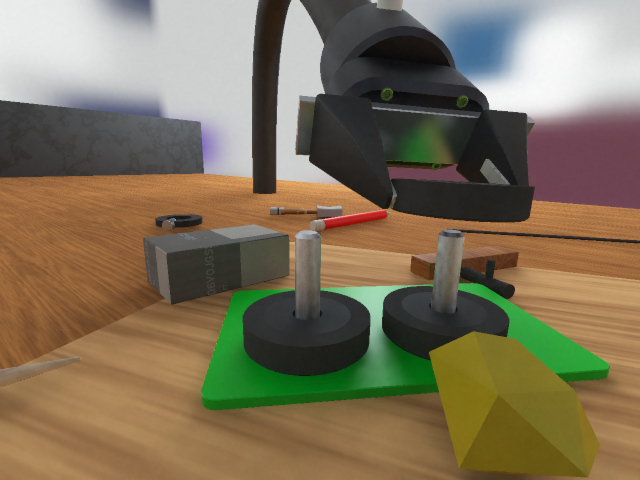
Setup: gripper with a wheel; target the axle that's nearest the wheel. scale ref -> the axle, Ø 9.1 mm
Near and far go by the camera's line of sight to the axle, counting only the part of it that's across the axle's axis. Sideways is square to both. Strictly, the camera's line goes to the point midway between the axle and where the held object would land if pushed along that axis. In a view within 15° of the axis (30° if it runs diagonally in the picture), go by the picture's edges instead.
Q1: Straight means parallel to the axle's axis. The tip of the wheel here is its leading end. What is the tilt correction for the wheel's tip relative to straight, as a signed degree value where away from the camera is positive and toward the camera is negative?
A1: +2°
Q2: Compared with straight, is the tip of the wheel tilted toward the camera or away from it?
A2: The tip is tilted 2° toward the camera.
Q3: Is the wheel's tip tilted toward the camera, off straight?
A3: Yes.
